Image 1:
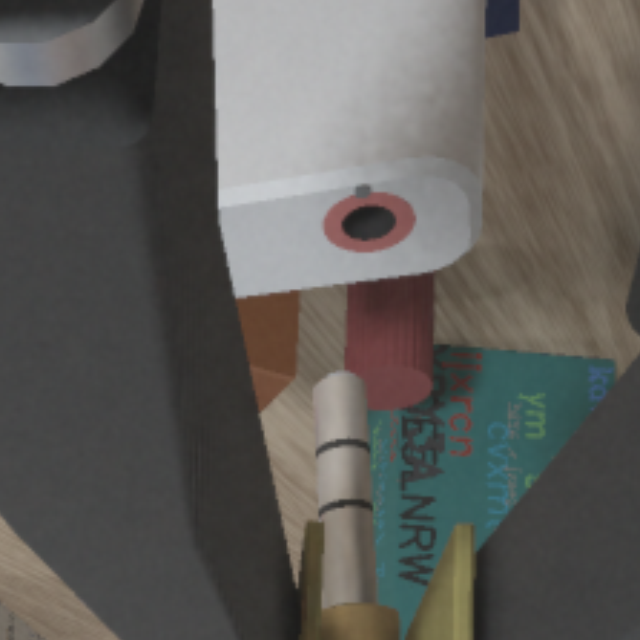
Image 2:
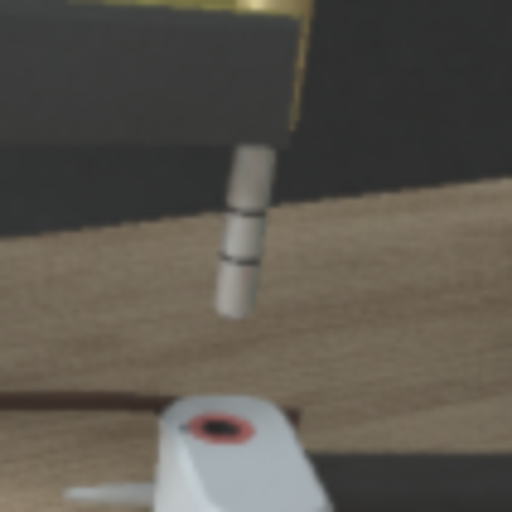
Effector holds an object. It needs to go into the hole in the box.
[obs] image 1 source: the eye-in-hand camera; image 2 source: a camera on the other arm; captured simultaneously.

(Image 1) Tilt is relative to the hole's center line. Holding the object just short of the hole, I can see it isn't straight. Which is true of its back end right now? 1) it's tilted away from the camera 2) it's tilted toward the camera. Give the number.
1
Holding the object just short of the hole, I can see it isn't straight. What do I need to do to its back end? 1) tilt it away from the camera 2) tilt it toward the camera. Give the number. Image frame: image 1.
2
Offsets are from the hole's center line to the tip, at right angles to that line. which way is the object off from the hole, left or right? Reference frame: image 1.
left
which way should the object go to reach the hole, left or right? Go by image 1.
right
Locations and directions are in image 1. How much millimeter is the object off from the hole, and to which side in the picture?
2.9 mm to the left
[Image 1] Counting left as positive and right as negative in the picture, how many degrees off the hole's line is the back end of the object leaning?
-5°
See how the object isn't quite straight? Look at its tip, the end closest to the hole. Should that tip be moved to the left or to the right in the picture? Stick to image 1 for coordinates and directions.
Right
